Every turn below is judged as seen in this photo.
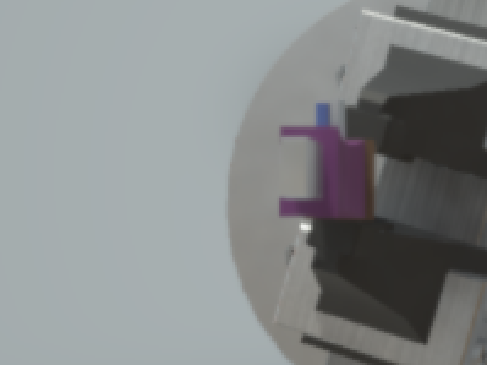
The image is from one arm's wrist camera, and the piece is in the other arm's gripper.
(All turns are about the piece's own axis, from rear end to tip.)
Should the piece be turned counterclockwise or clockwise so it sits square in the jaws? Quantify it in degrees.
clockwise, 16°
